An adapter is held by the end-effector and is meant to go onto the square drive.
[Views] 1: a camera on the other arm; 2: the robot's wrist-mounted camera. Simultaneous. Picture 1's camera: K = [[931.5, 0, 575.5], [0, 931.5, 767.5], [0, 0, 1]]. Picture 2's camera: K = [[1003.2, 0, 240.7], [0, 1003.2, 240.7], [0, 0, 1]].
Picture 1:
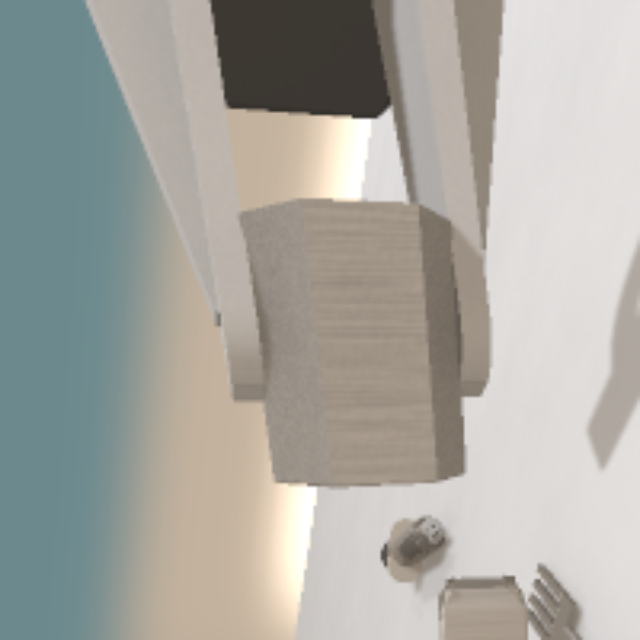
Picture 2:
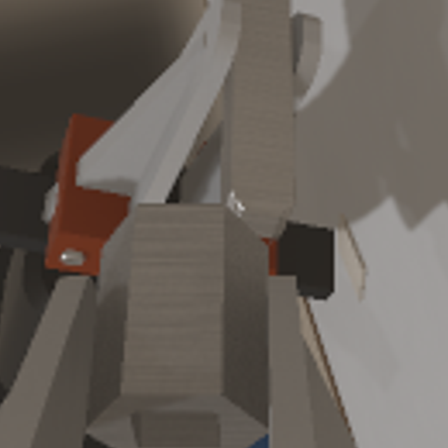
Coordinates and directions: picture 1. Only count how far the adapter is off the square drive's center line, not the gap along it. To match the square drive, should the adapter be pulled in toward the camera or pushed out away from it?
Pulled in

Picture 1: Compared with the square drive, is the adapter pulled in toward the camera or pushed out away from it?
Pushed out

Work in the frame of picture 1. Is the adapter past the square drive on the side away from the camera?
Yes

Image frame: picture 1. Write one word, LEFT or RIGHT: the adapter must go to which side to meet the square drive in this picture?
RIGHT

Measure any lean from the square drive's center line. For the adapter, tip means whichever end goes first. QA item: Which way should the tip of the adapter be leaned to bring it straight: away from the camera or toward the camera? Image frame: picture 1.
The tip should be leaned 2° away from the camera.

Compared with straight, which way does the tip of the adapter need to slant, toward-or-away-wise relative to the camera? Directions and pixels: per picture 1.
Away from the camera

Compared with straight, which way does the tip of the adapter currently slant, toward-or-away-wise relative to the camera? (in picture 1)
Toward the camera
